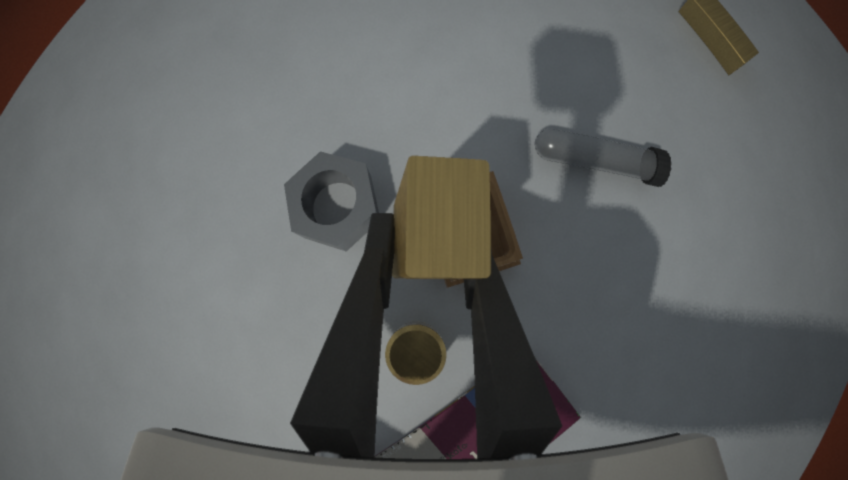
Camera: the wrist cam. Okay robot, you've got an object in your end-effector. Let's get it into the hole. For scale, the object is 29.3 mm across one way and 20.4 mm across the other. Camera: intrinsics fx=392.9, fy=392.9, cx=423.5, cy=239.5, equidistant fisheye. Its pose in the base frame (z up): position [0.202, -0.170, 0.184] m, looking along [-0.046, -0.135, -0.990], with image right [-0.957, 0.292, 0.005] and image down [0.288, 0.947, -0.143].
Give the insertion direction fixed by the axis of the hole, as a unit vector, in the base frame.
[0.00, 0.00, -1.00]
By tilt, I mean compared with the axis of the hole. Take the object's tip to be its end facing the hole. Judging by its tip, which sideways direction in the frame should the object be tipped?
Right
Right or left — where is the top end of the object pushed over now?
It is pushed over to the right.
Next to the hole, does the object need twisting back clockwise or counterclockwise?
counterclockwise
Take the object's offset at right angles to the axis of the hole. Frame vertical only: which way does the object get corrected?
Toward the top
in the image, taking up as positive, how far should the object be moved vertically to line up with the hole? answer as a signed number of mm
+9 mm
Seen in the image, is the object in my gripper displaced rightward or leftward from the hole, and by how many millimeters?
Leftward, 23 mm
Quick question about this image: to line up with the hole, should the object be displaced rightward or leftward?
It should be displaced rightward.
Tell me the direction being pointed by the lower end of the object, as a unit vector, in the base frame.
[0.11, -0.08, -0.99]
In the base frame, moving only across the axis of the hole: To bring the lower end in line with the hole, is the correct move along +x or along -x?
-x
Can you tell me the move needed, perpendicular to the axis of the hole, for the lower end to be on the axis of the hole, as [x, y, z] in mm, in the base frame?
[-24.7, -1.7, 0.0]
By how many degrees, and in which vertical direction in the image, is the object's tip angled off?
2° up
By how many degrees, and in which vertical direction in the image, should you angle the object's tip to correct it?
2° down
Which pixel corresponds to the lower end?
(419, 240)
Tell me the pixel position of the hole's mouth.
(474, 224)
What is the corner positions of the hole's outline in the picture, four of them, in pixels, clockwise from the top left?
(435, 196), (488, 181), (512, 252), (459, 269)
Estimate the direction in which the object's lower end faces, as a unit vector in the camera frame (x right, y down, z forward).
[-0.13, 0.10, 0.99]
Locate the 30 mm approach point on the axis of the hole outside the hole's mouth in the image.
(485, 208)
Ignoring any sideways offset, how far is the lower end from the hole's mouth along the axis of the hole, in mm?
Hard to tell from nearly end-on: about 0 to 15 mm. A look from the side would help.
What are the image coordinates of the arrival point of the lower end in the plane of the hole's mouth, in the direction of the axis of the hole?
(419, 245)
